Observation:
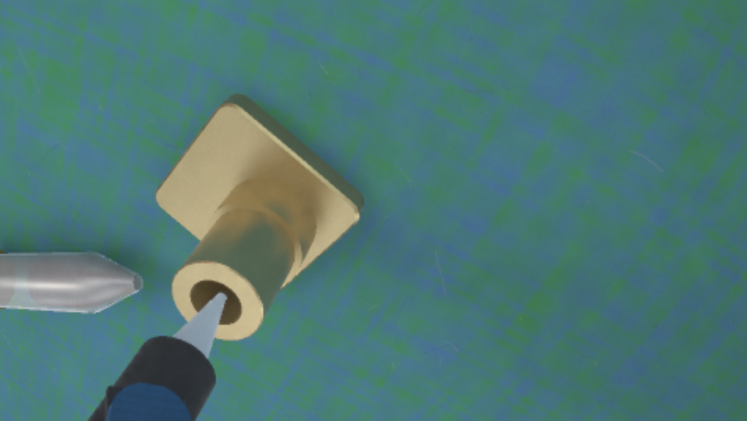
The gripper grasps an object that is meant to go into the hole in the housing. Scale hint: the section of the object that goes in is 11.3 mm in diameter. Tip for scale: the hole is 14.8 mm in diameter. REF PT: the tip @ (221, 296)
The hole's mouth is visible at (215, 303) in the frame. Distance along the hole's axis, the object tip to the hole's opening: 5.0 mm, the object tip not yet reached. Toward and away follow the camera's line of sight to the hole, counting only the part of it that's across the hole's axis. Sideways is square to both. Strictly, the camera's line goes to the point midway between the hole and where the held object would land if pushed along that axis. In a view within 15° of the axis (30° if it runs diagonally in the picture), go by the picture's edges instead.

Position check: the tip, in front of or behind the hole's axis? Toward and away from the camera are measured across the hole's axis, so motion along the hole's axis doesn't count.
In front
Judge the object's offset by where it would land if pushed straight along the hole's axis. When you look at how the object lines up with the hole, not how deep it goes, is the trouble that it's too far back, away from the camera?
No
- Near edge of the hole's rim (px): (226, 286)
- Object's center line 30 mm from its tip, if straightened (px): (165, 379)
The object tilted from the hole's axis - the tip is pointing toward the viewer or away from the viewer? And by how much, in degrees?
Away, 2°
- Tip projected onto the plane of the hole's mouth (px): (229, 284)
